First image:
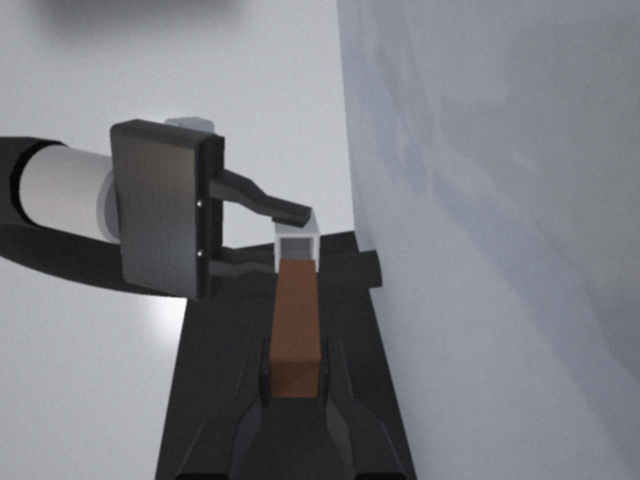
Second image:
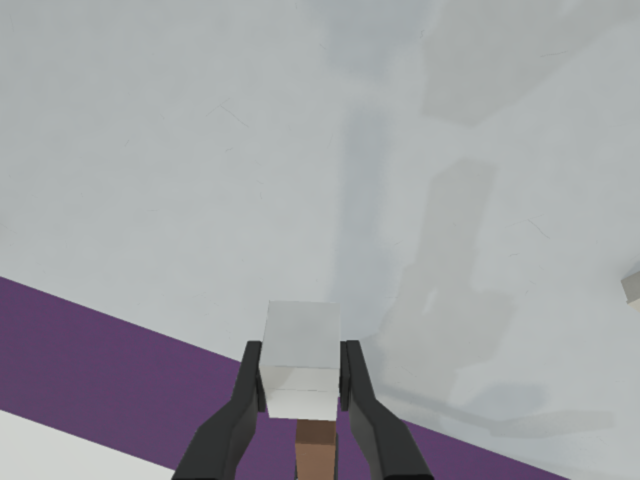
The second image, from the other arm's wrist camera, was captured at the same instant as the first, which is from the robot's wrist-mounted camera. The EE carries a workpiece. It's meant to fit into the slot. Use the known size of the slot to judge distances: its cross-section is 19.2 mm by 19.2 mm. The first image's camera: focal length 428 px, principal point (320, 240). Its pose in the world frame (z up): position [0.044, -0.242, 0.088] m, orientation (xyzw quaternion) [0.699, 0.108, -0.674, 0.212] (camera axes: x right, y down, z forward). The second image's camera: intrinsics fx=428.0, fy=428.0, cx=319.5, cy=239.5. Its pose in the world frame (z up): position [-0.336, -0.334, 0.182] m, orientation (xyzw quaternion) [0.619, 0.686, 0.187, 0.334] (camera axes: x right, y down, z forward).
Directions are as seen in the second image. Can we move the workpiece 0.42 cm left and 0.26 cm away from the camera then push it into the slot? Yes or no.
No. Tilt the workpiece's tail end 4 degrees away from the camera, pivoting on its tip. Then make that move, and slide it straight in.
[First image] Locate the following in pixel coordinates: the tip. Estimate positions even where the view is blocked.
(297, 274)
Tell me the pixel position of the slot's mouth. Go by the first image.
(297, 253)
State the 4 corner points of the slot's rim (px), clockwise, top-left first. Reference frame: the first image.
(280, 238), (314, 238), (313, 267), (280, 267)
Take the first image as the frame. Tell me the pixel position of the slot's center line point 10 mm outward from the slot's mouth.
(298, 261)
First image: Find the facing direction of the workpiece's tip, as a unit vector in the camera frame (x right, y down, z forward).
[-0.04, -0.43, 0.90]
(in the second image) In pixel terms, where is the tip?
(316, 423)
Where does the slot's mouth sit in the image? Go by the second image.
(305, 387)
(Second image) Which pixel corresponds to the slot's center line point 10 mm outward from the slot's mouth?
(305, 397)
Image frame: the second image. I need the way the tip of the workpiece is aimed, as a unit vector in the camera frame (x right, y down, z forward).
[0.00, -0.75, -0.66]
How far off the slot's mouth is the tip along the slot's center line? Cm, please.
3.18 cm
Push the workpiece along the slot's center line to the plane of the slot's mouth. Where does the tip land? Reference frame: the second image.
(315, 392)
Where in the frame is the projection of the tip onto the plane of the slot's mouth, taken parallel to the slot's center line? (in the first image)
(293, 246)
